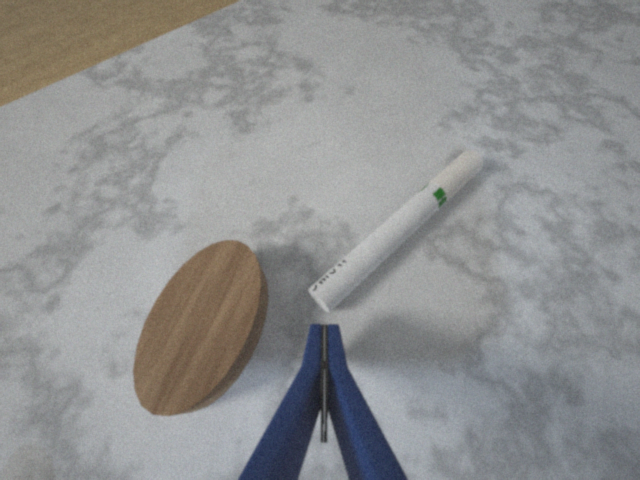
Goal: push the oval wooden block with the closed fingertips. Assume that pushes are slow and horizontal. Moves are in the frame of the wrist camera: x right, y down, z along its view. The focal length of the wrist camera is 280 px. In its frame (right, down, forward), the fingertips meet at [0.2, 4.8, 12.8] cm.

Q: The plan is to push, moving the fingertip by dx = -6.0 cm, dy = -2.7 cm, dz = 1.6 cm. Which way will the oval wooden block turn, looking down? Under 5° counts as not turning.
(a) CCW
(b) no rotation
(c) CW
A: a

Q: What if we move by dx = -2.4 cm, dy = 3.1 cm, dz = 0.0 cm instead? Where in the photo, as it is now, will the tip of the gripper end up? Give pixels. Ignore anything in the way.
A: [271, 412]
